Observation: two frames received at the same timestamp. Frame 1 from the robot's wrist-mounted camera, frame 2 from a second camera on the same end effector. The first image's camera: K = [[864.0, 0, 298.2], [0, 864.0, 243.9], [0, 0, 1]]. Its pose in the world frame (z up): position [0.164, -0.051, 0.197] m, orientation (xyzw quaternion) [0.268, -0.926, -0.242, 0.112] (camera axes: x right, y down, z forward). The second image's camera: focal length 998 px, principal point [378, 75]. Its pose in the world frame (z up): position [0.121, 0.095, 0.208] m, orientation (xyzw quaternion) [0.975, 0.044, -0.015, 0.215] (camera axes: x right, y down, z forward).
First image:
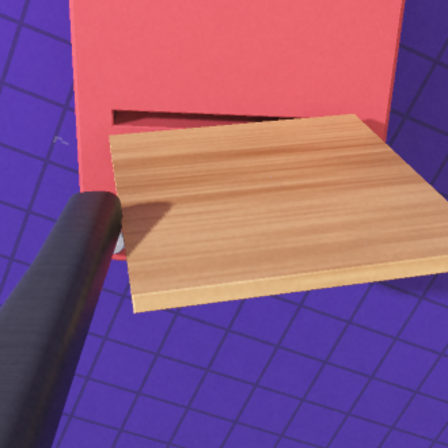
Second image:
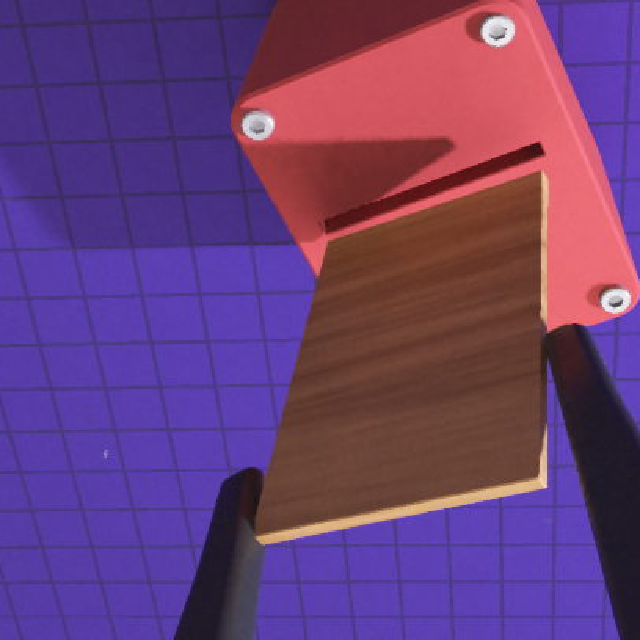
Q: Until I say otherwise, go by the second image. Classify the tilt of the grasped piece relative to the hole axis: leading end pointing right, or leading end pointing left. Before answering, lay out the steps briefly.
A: Leading end at [433, 210]
50 mm back along its center line: [398, 454]
If it were straight, that would be at [433, 415]
The difference has a component of 36.0 px left
At about 7.42 px/mm, that's 36.0 / 7.42 = 4.9 mm
Its rear end leans asin(4.9 / 50) = 6° that way, so its leading end points right
Answer: right
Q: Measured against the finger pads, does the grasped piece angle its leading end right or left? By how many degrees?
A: right, 14 deg
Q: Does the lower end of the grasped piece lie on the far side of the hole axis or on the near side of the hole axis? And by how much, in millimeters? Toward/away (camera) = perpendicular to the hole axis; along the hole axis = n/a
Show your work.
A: The second image: leading end at [433, 210], hole at [429, 189]
The first image: leading end at [235, 130], hole at [236, 123]
Let g be the gap along the axis, d the offset away from the second image's camera, and s the offset to the right in the second image
s ≈ 0.7 mm
In the second image it looks 3.7 mm out along the axis: 0.52 g + 0.85 d = 3.7
In the first image it looks 1.2 mm out along the axis: 0.38 g - 0.82 d - 0.43 s = 1.2
Solving: g = 5.8 mm, d = 0.8 mm
Answer: far side, 0.8 mm
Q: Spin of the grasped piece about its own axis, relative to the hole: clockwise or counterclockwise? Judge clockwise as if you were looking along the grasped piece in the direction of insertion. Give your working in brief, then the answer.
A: Across its leading end, its midline runs from [331, 244] to [545, 173]
Matched to the hole, that would run from [326, 238] to [548, 180]
So it's rolled about 4° counterclockwise
Answer: counterclockwise
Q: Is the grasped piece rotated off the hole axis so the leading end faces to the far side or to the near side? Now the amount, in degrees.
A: near side, 9 deg
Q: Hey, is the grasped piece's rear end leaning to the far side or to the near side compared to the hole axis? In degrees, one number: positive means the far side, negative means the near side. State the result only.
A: 9
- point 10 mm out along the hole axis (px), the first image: [237, 145]
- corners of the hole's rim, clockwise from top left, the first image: [113, 110], [356, 120], [354, 135], [113, 125]
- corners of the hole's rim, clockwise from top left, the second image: [318, 222], [539, 142], [544, 155], [325, 234]
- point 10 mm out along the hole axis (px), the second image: [429, 219]
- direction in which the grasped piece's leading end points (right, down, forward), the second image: [0.14, -0.56, 0.82]
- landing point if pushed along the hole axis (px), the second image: [433, 193]
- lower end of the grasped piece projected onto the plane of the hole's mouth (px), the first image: [234, 117]
